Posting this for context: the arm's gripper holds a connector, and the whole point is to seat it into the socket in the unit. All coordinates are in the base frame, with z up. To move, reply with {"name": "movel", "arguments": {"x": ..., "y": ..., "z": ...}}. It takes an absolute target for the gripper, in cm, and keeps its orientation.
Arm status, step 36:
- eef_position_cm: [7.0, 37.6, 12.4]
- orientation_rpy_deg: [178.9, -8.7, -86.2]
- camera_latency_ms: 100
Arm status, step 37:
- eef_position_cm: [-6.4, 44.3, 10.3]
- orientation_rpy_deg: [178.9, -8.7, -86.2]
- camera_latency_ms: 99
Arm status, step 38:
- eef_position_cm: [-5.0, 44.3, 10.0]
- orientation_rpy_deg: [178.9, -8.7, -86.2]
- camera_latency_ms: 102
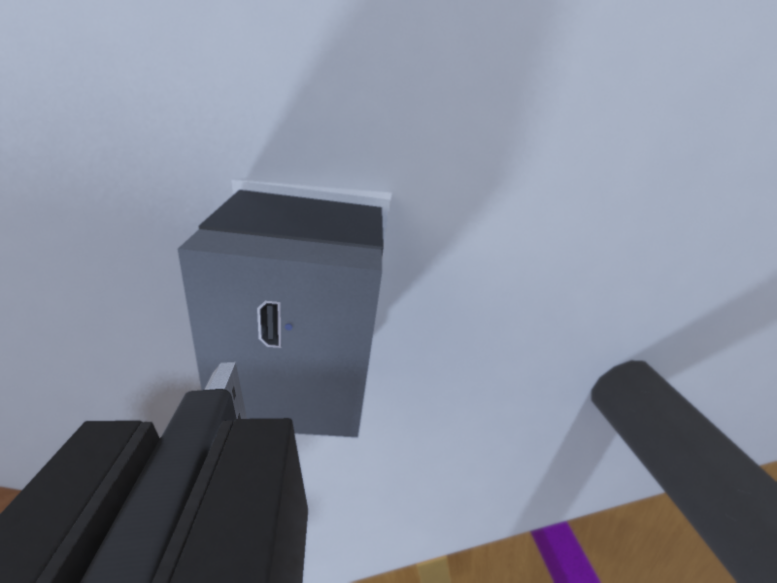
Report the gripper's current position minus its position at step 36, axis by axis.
[-12.0, 6.7, -2.4]

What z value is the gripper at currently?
10.0
